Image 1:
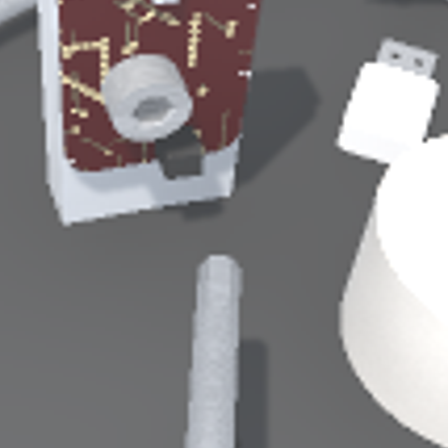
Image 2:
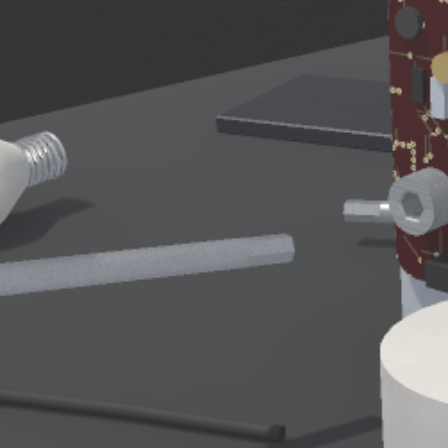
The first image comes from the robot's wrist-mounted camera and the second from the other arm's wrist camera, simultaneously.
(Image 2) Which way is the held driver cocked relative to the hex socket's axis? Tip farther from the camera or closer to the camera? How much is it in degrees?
closer, 15 degrees
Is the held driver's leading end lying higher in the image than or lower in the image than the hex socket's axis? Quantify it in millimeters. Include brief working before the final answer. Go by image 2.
Tip at (289, 247), hex socket at (410, 206)
Gap along the axis ≈ 36.2 mm
Pushed straight in, it lands at (410, 197)
Its miss has a component of 8.3 px up in the image
Scale that way ≈ 4.74 px/mm
Offset = 8.3 / 4.74 = 1.8 mm
=> higher, 1.8 mm
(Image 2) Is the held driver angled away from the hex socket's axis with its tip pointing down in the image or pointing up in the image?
down
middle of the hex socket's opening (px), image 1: (152, 112)
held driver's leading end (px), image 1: (219, 266)
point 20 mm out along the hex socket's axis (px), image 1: (187, 196)
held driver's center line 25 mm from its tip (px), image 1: (212, 400)
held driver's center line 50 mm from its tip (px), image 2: (43, 274)
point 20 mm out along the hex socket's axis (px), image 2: (346, 233)
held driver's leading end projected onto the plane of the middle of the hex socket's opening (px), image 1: (152, 104)
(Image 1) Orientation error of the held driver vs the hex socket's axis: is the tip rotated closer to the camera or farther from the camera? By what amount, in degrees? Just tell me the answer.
farther, 12 degrees
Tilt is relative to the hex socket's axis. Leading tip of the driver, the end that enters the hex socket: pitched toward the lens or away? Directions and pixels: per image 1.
Away
